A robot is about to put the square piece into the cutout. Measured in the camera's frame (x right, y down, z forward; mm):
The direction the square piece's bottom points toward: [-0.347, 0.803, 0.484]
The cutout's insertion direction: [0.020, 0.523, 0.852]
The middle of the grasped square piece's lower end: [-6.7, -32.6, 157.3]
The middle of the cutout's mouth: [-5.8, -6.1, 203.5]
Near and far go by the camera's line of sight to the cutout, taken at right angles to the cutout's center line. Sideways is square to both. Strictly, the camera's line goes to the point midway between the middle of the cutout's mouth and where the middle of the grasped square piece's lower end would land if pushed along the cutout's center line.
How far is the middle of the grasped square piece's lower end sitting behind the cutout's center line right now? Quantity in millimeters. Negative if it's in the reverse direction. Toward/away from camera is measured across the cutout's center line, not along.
-1.7

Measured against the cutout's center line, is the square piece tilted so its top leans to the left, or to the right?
right

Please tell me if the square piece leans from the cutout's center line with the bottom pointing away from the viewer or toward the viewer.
toward

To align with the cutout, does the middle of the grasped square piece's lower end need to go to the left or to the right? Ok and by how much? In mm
0.0 mm
